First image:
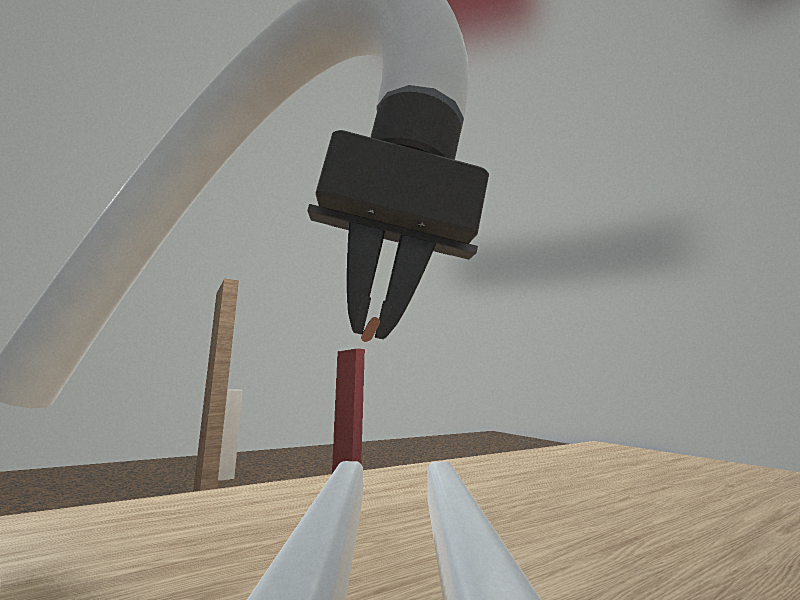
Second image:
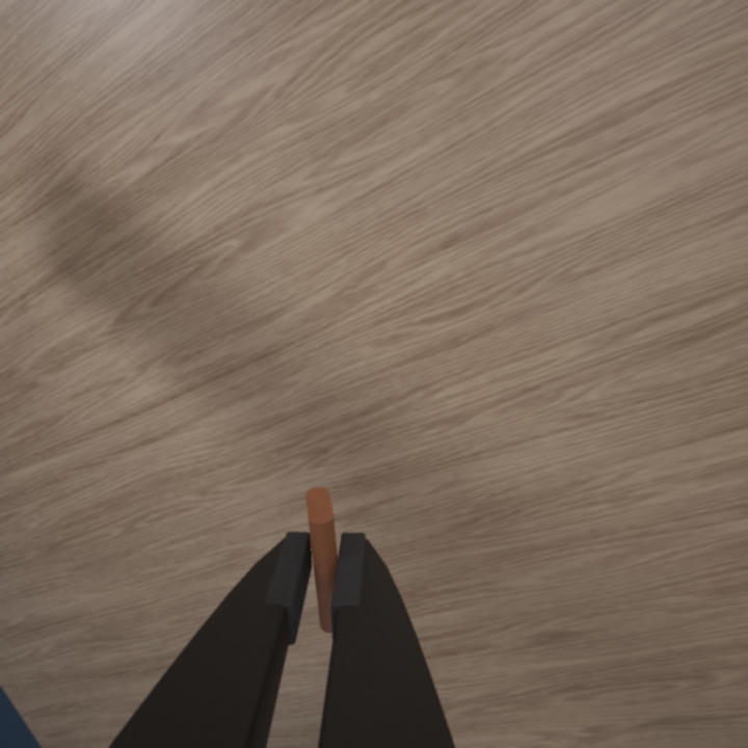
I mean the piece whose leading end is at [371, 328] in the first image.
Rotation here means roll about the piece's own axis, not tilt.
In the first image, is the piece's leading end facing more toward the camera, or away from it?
Toward
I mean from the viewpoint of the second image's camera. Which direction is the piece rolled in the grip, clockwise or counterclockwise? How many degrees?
Counterclockwise, 13.2°
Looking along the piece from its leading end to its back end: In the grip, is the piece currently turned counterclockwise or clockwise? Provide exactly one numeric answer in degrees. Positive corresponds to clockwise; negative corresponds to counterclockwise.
13.2
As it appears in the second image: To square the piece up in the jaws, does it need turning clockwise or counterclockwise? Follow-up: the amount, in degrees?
Clockwise, 13.2°
